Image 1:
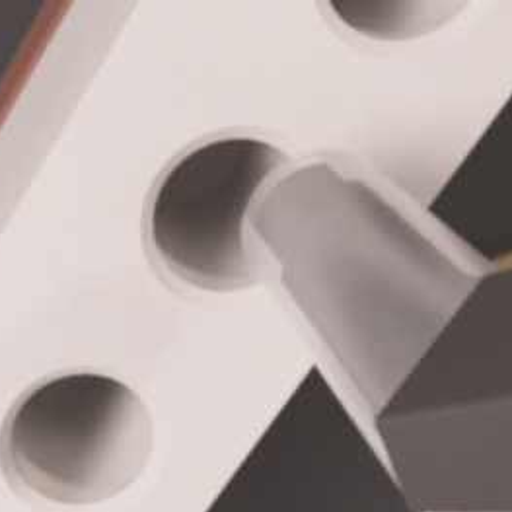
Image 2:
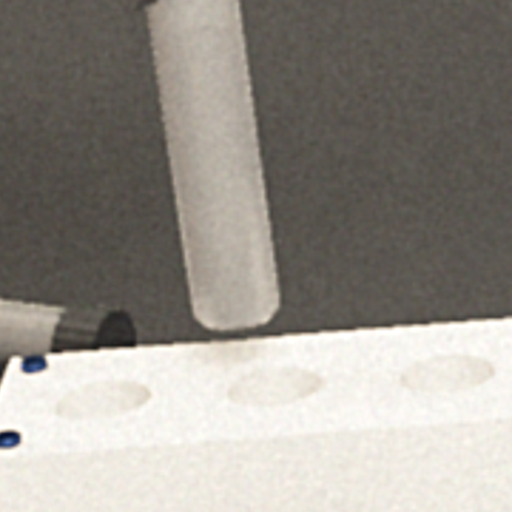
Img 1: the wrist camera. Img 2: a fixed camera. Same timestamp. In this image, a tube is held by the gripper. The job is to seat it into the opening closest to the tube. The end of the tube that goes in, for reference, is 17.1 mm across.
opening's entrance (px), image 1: (233, 220)
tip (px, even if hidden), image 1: (315, 223)
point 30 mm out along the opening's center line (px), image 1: (286, 295)
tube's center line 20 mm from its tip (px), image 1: (362, 274)
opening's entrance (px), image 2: (274, 380)
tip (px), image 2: (237, 312)
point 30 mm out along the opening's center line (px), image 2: (255, 244)
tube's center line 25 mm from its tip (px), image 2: (220, 198)
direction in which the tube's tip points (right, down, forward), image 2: [0.07, 0.89, 0.45]
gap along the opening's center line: 13.7 mm
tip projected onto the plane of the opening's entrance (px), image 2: (246, 373)
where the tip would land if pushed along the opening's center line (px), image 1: (289, 193)
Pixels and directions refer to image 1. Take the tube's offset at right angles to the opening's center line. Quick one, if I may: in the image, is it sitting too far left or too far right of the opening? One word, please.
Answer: right
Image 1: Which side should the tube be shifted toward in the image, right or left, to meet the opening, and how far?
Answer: Left, 6.3 mm
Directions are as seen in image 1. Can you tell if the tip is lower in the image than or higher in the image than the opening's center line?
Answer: higher
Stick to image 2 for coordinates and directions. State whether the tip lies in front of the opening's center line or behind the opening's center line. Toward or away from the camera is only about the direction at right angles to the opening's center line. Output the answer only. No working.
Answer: behind
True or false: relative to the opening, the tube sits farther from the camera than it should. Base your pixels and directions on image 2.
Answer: True
